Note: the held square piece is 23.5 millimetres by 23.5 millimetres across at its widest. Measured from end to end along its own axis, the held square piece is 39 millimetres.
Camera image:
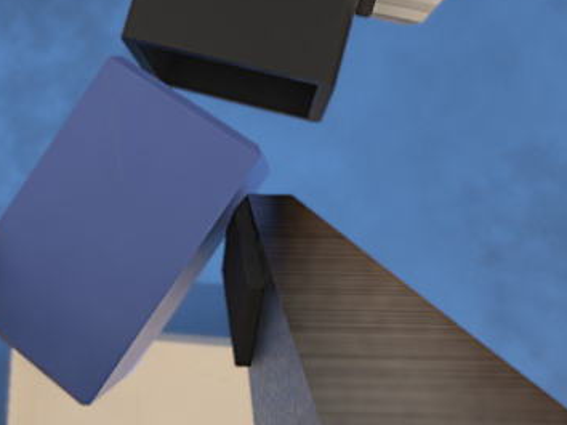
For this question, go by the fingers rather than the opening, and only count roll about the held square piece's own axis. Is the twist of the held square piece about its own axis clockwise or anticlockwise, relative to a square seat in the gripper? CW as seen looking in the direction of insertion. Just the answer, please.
Anticlockwise
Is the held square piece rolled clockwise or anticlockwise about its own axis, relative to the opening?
Anticlockwise
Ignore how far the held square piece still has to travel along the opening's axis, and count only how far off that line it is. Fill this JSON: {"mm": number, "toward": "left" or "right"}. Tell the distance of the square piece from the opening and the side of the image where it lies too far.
{"mm": 2.8, "toward": "left"}
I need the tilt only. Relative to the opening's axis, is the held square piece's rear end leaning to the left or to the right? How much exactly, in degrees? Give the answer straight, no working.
19° left
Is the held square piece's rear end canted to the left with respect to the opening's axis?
Yes
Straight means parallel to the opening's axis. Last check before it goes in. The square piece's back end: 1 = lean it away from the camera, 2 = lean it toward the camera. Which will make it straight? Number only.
2
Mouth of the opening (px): (228, 84)
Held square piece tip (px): (200, 112)
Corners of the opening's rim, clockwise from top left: (135, 42), (318, 85), (307, 119), (161, 83)
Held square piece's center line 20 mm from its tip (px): (121, 228)
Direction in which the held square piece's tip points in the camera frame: [0.56, -0.83, -0.04]
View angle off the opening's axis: 78°
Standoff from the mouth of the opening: 5.3 mm
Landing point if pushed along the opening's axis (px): (210, 77)
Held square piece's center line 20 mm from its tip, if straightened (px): (161, 249)
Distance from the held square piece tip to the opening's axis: 3.1 mm
